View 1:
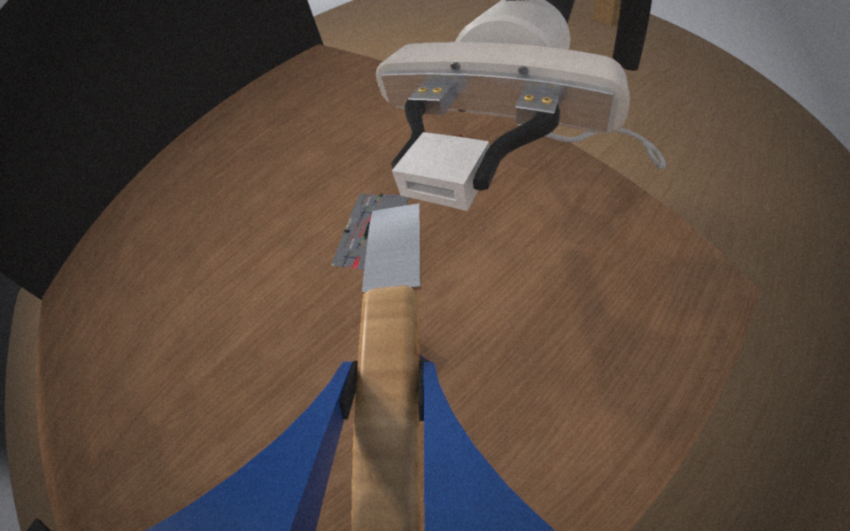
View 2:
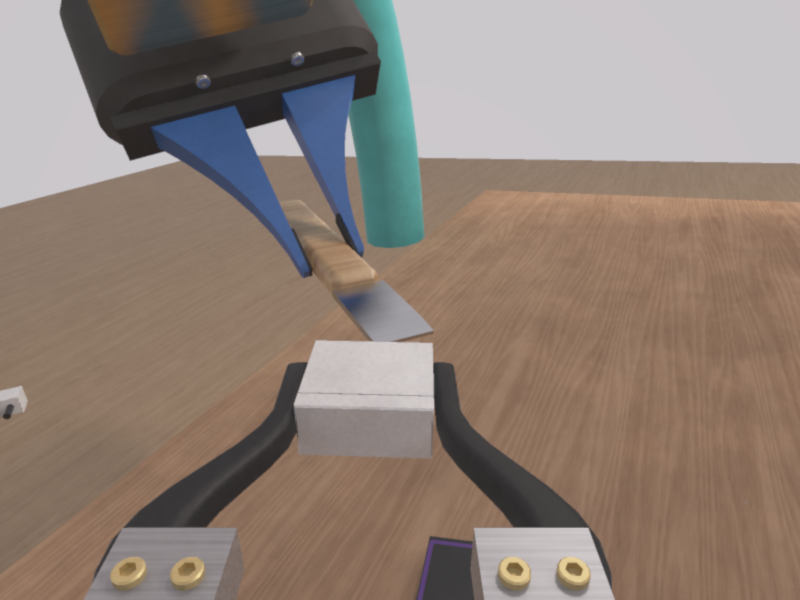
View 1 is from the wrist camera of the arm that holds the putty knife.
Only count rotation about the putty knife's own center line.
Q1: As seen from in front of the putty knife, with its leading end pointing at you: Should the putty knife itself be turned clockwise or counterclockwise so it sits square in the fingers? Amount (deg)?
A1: counterclockwise, 10°
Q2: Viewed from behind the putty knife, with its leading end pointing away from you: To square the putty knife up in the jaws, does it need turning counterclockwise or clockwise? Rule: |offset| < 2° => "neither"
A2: clockwise
